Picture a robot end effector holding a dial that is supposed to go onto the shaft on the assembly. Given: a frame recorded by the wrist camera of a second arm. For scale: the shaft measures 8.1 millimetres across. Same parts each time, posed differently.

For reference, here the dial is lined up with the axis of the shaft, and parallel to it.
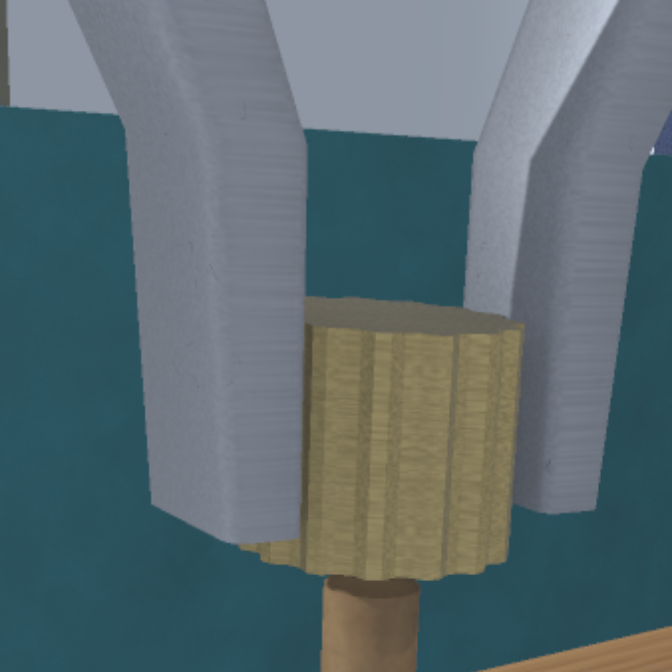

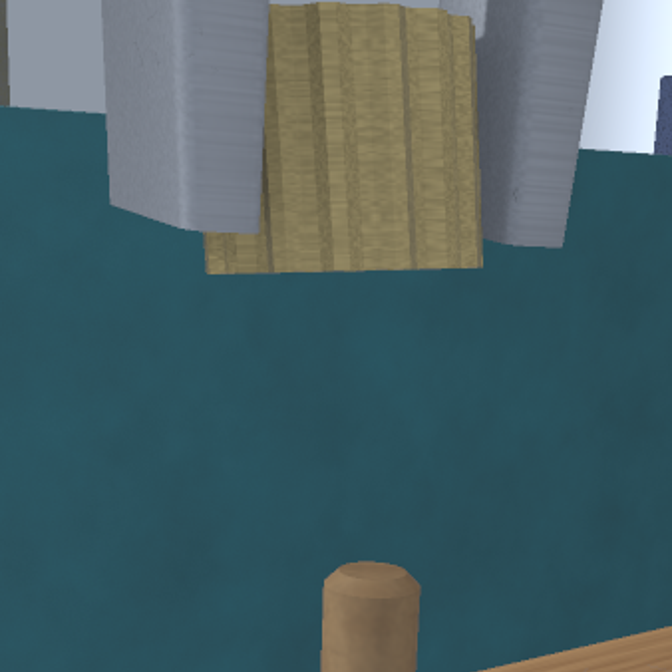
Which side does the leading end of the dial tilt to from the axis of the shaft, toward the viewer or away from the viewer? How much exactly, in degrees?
5° toward
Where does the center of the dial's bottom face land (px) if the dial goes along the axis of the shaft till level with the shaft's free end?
(336, 550)
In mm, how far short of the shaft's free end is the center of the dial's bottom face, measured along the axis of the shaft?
23.8 mm

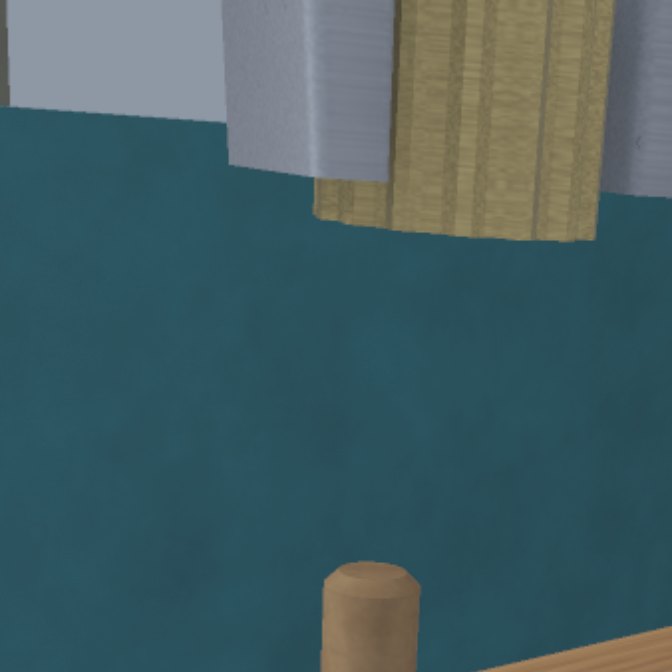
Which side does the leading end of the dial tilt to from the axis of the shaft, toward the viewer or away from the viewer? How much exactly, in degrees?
0°
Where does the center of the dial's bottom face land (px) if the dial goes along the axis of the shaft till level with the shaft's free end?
(436, 564)
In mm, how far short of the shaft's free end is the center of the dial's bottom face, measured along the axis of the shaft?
28.2 mm

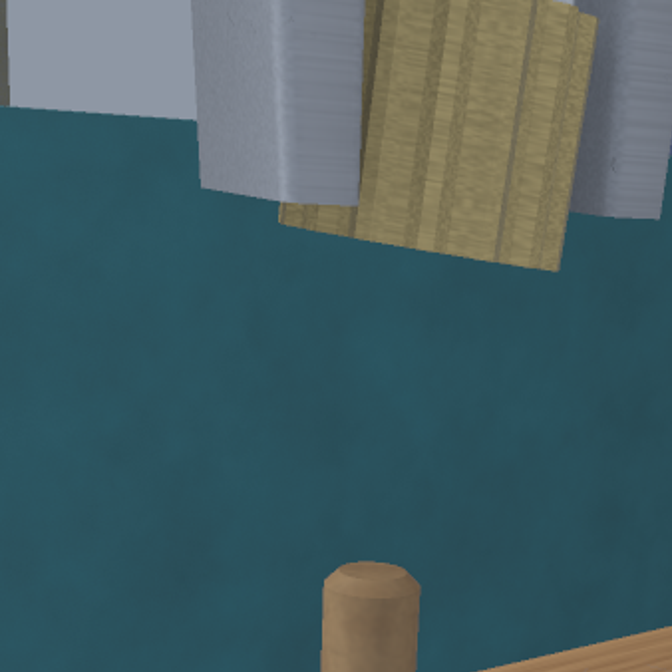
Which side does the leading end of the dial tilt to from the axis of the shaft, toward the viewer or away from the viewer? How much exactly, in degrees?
3° toward
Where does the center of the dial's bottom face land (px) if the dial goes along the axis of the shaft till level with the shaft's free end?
(404, 565)
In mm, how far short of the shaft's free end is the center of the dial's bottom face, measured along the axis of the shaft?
26.4 mm

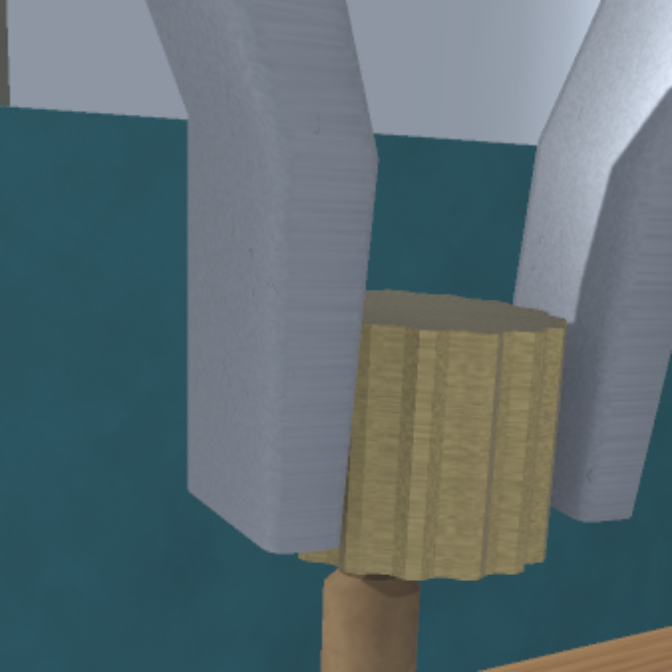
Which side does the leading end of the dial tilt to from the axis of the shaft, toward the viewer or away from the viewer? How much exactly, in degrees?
1° away
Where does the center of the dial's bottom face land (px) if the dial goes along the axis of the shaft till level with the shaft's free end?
(408, 578)
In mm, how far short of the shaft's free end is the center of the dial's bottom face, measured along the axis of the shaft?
3.2 mm

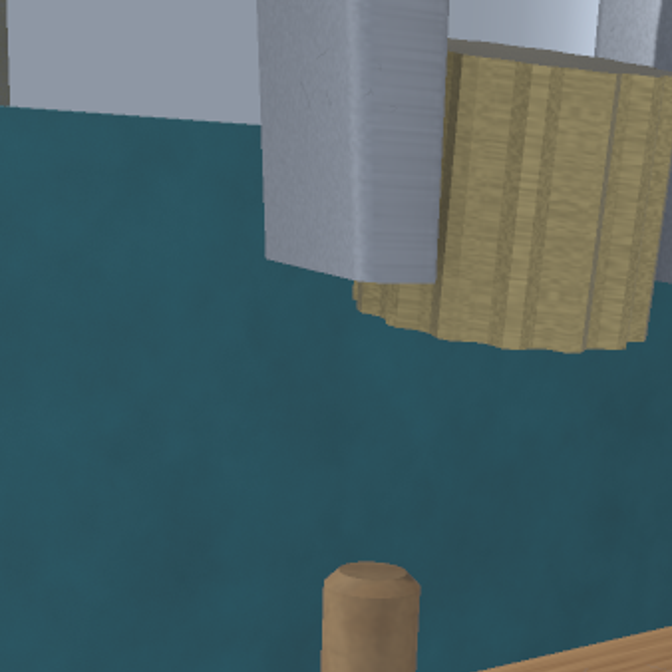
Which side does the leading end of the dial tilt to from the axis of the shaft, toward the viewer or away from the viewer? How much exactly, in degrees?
5° away
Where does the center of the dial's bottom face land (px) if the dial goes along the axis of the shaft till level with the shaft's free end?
(482, 594)
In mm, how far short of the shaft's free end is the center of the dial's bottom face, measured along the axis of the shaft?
22.3 mm

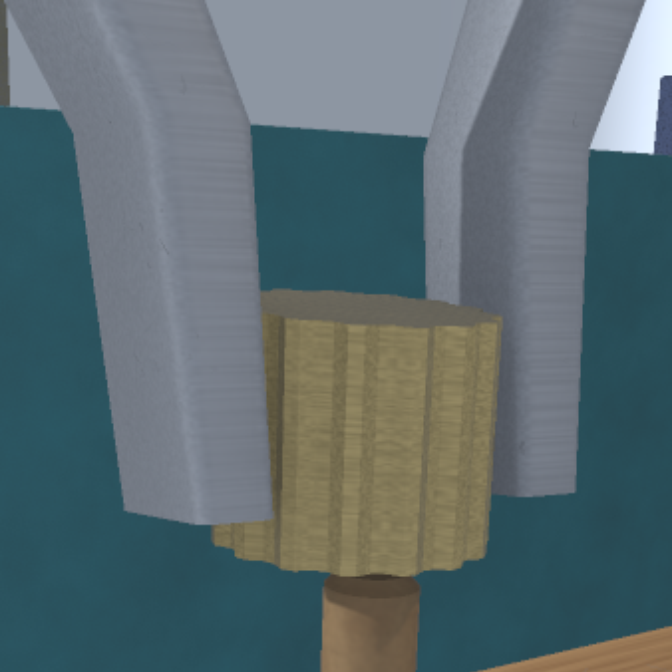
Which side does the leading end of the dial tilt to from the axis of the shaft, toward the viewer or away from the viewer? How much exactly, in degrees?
0°
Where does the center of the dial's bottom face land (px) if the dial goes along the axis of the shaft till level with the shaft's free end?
(349, 574)
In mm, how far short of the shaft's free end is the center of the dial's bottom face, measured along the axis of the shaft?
3.0 mm

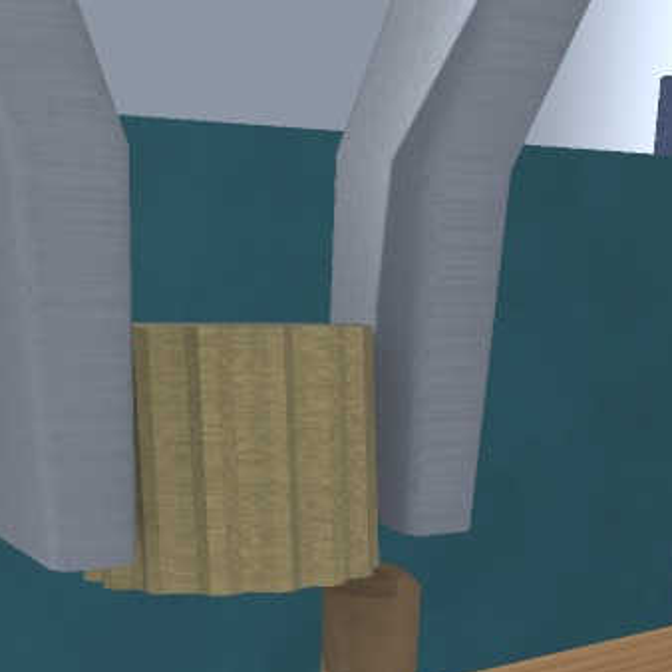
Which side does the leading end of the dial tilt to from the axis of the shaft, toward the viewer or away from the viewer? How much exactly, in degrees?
6° toward
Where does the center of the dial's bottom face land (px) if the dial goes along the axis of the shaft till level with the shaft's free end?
(233, 589)
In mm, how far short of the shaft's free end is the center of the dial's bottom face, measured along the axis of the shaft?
1.6 mm
